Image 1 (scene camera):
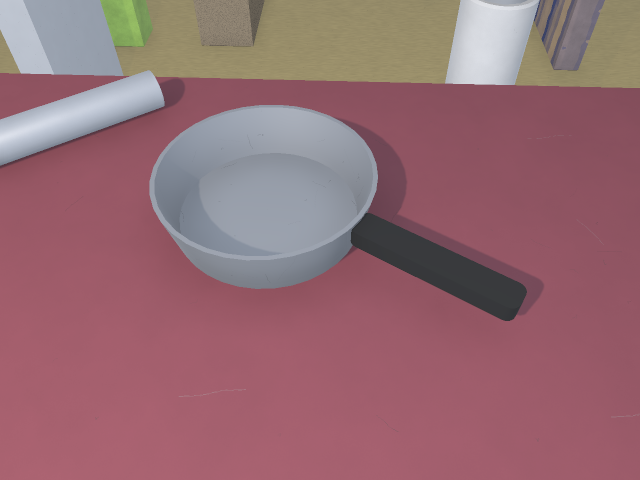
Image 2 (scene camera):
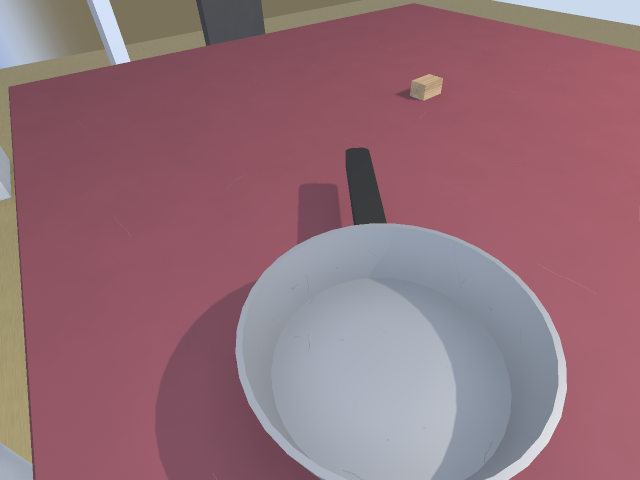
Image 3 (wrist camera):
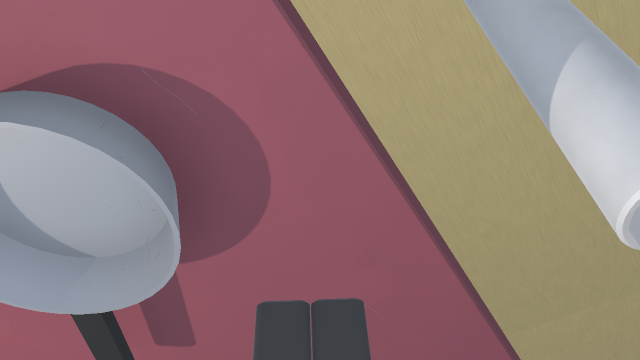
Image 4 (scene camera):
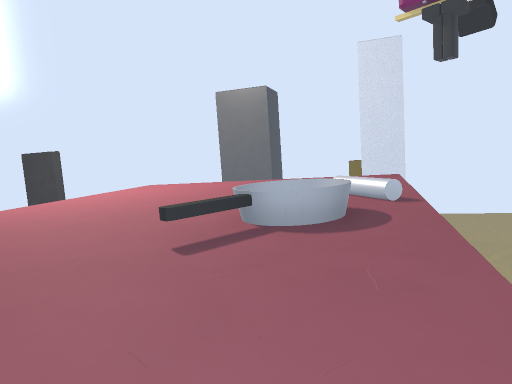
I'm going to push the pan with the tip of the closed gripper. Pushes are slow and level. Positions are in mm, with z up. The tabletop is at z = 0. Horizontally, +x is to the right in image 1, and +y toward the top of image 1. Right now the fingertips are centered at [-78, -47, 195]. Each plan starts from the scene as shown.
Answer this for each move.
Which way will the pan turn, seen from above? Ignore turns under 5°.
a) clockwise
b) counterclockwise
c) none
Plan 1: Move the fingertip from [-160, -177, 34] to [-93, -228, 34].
c
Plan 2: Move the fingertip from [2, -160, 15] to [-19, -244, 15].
a
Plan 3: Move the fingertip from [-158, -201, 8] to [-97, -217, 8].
a
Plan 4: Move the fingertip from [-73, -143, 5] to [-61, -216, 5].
c
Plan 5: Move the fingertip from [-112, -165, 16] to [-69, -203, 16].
a
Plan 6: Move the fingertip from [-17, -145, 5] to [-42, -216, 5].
c
